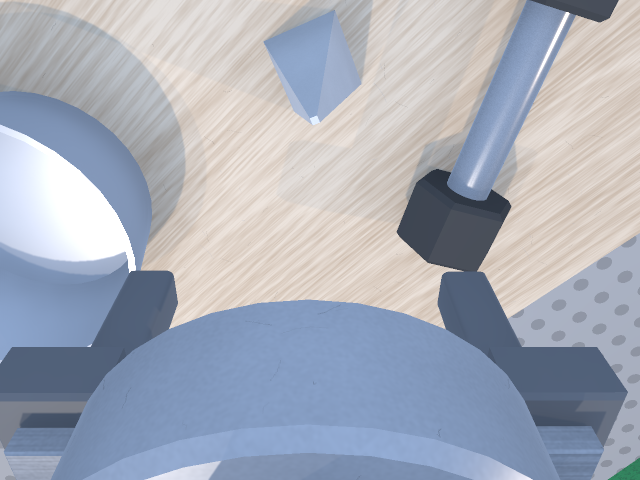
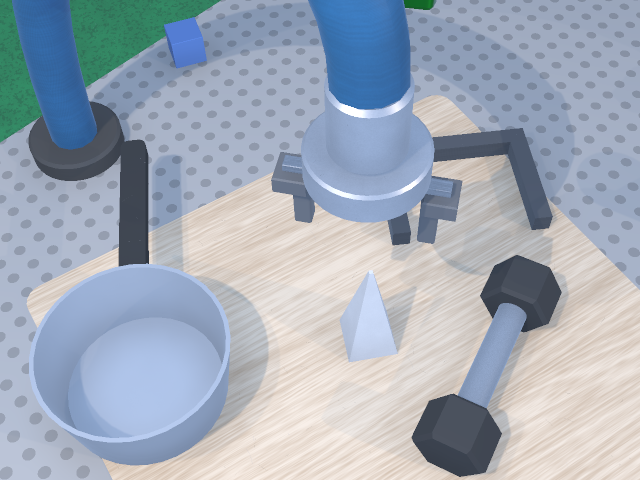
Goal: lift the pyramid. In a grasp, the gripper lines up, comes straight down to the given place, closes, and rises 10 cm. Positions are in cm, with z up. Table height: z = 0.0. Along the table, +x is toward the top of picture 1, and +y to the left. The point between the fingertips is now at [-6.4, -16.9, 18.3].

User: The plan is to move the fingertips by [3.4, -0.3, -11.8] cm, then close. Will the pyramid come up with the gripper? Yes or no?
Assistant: No
